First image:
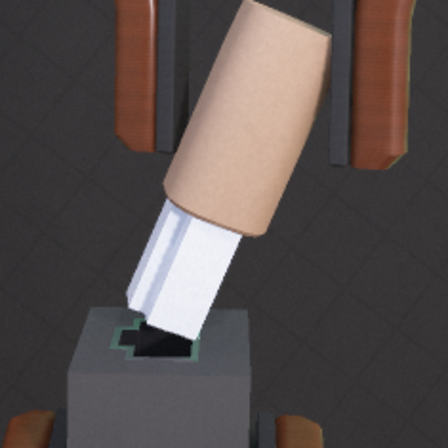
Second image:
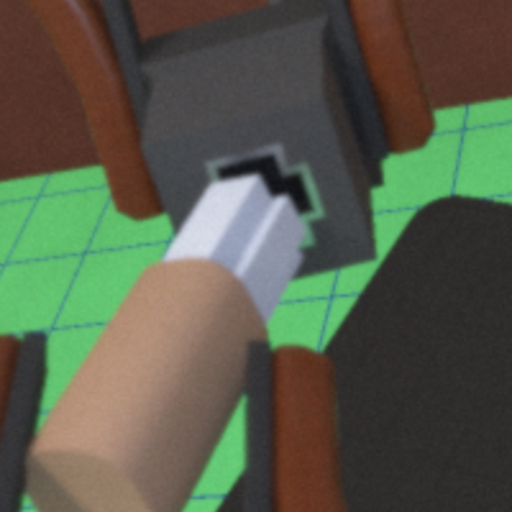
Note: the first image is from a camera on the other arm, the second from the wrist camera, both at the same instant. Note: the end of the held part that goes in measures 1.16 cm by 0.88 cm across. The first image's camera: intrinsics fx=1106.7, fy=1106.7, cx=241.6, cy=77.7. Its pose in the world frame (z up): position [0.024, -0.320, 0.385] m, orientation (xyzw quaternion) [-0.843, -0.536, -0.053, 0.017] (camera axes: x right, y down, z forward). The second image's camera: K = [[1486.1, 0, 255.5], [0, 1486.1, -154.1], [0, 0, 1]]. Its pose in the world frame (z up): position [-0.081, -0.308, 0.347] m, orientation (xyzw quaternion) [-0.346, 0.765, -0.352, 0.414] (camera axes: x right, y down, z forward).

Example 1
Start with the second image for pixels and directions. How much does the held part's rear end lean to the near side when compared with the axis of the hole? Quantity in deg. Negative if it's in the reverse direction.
-9

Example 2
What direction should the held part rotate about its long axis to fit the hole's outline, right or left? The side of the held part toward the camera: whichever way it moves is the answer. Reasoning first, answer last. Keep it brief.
Across its tip, its midline runs from [235, 178] to [279, 259]
Matched to the hole, that would run from [242, 177] to [273, 259]
So it's rolled about 9° left
Answer: Right

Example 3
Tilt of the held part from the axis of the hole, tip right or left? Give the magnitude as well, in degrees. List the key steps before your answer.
Tip at [257, 218]
30 mm back along its center line: [144, 413]
If it were straight, that would be at [250, 397]
The difference has a component of 106.8 px left
At about 10.32 px/mm, that's 106.8 / 10.32 = 10.3 mm
Its rear end leans asin(10.3 / 30) = 20° that way, so its tip points right
Answer: Right, 20°
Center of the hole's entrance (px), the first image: [164, 338]
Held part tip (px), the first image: [166, 314]
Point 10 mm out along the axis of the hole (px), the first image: [165, 264]
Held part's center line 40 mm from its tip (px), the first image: [290, 31]
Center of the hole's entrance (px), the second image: [260, 203]
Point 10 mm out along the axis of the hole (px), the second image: [258, 254]
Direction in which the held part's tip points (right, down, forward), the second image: [0.37, -0.43, 0.82]
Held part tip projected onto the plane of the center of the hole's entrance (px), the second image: [258, 202]
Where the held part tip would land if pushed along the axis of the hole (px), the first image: [166, 339]
